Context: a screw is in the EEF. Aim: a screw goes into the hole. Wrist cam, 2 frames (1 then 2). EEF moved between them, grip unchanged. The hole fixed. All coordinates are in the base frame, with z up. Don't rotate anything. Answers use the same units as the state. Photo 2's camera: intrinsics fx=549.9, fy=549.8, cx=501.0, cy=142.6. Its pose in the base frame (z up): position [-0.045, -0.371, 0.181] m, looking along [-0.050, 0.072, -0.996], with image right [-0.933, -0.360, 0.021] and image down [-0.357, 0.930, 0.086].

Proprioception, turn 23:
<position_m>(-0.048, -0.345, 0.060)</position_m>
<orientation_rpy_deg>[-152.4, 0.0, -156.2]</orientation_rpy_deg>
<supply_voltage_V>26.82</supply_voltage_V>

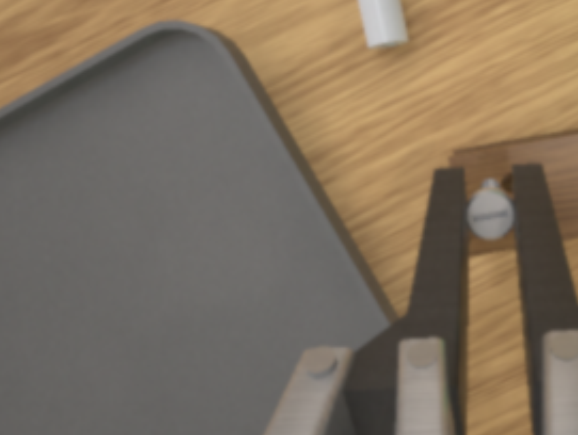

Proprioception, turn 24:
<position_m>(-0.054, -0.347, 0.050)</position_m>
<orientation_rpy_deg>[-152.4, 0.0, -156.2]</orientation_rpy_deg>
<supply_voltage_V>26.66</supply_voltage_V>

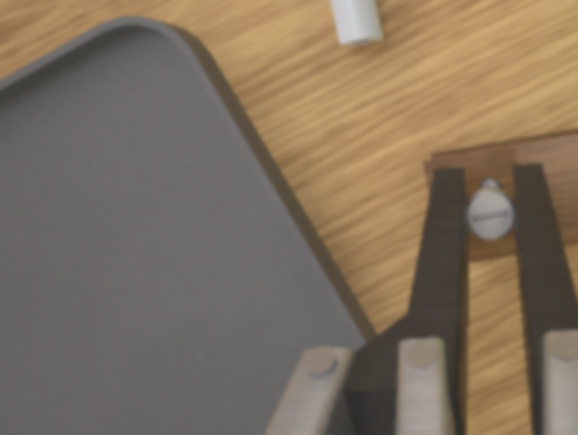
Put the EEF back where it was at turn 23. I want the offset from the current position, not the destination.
(0.006, 0.002, 0.010)
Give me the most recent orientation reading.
[-152.4, 0.0, -156.2]
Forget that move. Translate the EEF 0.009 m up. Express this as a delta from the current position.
(0.000, 0.000, 0.009)
